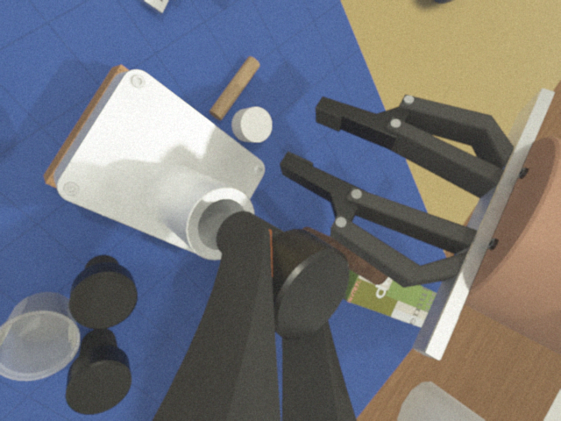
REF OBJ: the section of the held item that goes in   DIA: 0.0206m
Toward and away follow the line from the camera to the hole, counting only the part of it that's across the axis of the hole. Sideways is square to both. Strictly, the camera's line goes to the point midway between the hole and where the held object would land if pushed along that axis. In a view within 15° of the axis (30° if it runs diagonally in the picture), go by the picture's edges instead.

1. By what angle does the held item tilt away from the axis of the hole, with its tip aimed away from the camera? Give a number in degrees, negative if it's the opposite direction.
-4
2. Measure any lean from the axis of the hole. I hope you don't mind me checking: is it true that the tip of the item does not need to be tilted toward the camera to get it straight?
Yes
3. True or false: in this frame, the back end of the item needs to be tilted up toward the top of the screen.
True
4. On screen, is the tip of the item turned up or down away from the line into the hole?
up
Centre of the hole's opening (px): (223, 224)
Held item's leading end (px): (238, 234)
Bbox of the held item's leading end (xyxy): [216, 210, 258, 256]
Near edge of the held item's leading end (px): (221, 223)
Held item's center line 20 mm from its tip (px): (269, 259)
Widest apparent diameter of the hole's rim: 54 px
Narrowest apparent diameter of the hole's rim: 45 px
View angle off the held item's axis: 42°
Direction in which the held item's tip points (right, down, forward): [-0.60, -0.36, 0.72]
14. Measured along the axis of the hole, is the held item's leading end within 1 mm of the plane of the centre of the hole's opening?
No
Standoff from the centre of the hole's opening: 12.0 mm
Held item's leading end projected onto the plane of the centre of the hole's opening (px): (223, 224)
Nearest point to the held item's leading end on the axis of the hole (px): (238, 234)
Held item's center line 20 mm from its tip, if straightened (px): (269, 253)
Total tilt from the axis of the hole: 6°
